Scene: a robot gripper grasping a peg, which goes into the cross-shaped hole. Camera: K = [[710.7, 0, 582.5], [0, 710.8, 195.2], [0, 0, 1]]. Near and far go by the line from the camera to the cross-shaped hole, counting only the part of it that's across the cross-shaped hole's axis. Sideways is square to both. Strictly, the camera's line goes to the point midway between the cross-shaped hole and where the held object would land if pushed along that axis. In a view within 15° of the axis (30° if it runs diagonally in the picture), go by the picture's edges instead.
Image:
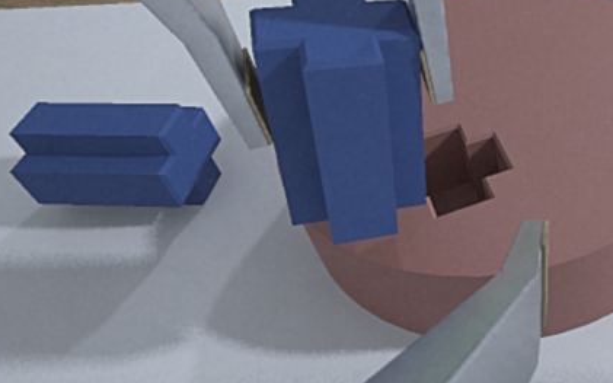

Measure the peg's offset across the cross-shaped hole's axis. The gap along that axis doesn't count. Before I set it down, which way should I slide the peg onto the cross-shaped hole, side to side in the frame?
Right
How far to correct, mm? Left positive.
-24.5 mm
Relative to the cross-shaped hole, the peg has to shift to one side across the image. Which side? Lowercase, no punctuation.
right
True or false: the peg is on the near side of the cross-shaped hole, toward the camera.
True
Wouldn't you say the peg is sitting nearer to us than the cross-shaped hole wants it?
Yes
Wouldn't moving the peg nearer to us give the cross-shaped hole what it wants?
No
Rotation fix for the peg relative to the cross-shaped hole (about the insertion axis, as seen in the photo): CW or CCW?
CCW
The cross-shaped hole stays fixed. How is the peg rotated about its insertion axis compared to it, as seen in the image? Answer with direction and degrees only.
clockwise 3 degrees
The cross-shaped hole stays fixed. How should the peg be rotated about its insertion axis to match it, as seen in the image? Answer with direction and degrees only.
counterclockwise 3 degrees
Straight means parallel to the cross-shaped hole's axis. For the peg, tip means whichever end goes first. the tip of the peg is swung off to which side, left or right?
left
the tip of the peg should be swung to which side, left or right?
right
